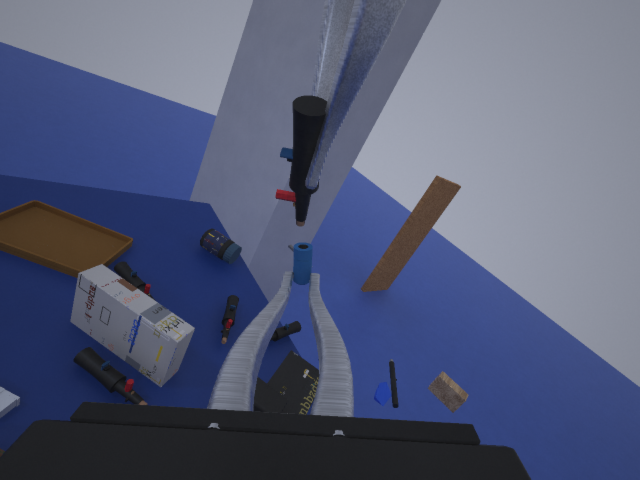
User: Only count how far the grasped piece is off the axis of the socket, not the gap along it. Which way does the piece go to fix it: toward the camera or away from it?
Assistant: Toward the camera, 9.3 mm.
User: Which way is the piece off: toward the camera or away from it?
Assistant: Away from the camera, 9.3 mm.
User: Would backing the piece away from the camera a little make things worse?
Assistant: Yes
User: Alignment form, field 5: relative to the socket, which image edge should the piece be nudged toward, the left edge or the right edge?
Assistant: Right edge
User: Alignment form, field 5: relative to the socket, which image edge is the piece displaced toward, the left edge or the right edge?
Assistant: Left edge
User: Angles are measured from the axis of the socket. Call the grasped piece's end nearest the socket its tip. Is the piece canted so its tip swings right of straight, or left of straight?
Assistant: Left
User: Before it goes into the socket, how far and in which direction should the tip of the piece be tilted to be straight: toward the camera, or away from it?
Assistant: 27° toward the camera
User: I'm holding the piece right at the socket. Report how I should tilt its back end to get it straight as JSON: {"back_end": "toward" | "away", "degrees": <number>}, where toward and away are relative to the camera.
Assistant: {"back_end": "away", "degrees": 27}
